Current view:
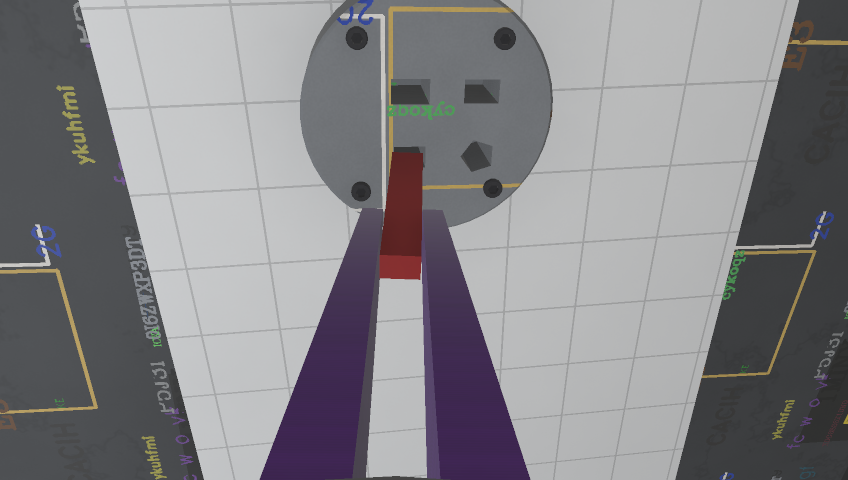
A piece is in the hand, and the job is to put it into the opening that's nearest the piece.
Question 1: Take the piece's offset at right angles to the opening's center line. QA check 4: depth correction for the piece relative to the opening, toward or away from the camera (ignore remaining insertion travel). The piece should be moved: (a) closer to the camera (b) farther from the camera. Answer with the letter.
b

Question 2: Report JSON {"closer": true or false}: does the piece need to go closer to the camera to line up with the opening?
{"closer": false}

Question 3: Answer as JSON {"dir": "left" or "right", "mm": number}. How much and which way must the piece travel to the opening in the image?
{"dir": "right", "mm": 1}

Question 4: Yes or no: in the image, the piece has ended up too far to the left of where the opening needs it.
Yes

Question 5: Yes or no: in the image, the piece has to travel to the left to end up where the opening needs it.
No

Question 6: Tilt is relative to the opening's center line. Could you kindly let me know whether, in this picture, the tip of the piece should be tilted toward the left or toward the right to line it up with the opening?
The tip should be tilted toward the left.

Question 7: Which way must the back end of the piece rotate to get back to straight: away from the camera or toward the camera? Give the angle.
Toward the camera, 2°

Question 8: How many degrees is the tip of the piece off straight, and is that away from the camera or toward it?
2°, toward the camera
